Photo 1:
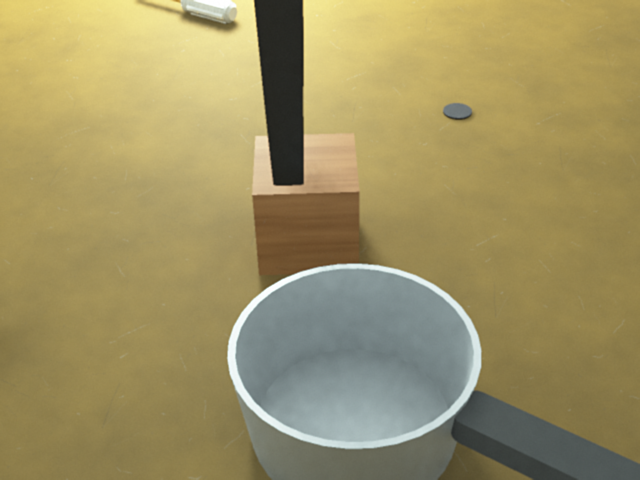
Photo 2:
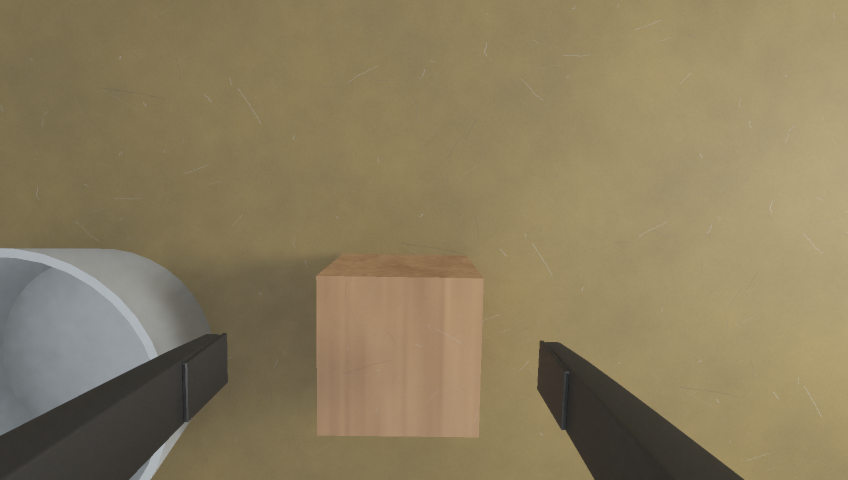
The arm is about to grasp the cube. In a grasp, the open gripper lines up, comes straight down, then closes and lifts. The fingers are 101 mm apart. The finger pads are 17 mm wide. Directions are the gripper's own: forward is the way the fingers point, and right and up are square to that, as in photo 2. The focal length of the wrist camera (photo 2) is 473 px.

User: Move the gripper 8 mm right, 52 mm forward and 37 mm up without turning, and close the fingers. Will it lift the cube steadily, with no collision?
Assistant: No

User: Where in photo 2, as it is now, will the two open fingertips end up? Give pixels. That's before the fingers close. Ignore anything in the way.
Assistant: (294, 231) and (531, 238)

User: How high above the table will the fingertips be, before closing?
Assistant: 37 mm

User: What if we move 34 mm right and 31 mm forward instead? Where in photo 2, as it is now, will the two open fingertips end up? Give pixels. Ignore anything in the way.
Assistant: (347, 331) and (603, 337)

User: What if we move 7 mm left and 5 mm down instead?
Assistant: (204, 373) and (514, 380)

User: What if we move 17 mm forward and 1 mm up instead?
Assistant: (246, 338) and (526, 344)

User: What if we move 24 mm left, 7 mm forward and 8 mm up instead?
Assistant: (164, 326) and (463, 333)
